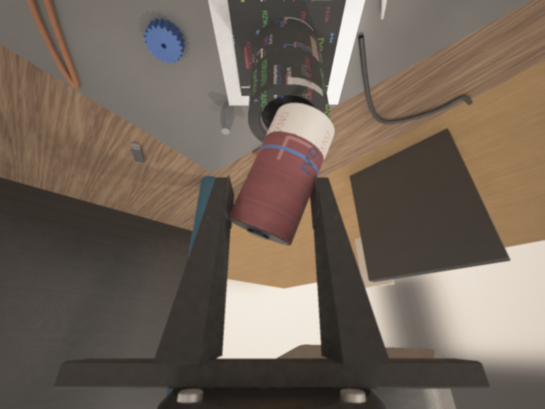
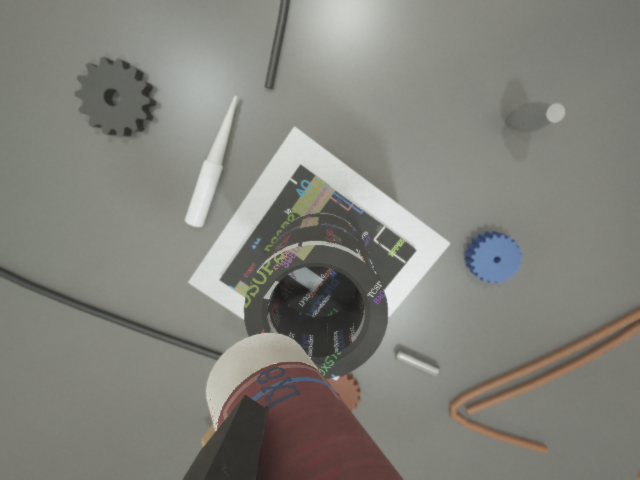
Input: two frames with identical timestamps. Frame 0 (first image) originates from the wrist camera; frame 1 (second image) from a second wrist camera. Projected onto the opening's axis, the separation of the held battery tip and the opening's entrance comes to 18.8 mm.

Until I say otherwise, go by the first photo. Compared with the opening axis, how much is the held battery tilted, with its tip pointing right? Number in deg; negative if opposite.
24
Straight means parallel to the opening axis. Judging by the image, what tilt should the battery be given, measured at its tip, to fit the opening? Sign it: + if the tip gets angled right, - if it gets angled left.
-24°
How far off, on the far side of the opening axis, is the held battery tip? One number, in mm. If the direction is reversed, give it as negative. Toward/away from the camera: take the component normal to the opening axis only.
-14.5
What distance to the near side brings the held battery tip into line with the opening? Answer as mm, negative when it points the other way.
-14.5
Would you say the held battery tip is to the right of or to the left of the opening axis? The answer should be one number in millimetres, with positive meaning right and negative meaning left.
7.5
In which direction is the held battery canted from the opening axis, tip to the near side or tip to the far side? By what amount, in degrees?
Near side, 11 degrees
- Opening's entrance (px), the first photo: (288, 121)
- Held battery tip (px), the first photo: (305, 124)
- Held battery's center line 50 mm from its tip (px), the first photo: (258, 232)
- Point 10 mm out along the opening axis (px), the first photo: (289, 135)
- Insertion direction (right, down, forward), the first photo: [0.00, -0.88, 0.48]
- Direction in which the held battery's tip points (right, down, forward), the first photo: [0.38, -0.89, 0.23]
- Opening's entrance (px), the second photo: (315, 315)
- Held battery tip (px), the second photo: (259, 380)
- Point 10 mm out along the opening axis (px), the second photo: (314, 330)
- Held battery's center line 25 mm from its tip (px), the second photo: (296, 454)
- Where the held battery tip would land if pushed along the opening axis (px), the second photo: (270, 343)
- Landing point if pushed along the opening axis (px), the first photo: (302, 95)
